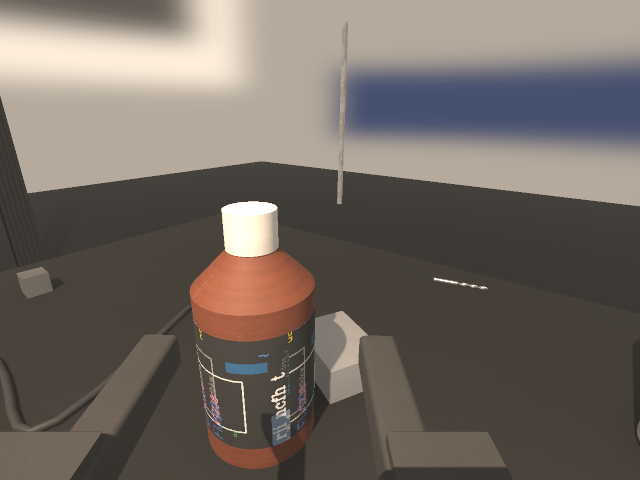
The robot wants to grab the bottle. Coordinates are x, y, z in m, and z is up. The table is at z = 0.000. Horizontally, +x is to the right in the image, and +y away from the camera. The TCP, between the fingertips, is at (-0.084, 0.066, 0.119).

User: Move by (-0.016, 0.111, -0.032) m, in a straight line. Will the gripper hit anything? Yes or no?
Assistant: Yes

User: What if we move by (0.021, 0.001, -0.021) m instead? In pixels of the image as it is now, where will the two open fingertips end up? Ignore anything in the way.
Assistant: (251, 400) and (417, 400)

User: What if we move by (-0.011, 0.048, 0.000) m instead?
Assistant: (196, 278) and (322, 279)

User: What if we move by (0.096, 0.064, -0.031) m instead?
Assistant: (423, 321) and (529, 321)
